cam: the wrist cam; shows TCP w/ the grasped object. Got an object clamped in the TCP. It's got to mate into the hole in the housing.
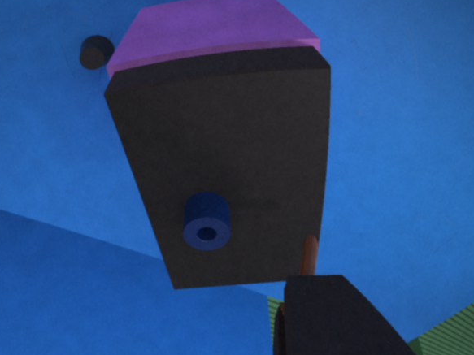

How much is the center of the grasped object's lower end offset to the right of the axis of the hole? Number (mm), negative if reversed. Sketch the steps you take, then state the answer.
Tip at (311, 238), hole at (206, 234)
Gap along the axis ≈ 2.7 mm
Pushed straight in, it lands at (310, 232)
Its miss has a component of 103.4 px to the right
Scale that way ≈ 2.87 px/mm
Offset = 103.4 / 2.87 = 36.0 mm
Answer: +36.0
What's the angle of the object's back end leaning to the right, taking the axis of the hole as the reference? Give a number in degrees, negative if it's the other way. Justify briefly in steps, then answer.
Tip at (311, 238)
10 mm back along its center line: (309, 259)
If it were straight, that would be at (317, 260)
The difference has a component of 7.9 px to the left
At about 2.96 px/mm, that's 7.9 / 2.96 = 2.7 mm
Its back end leans asin(2.7 / 10) = 16° that way, so its tip points to the right
Answer: -16
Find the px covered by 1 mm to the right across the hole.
2.9
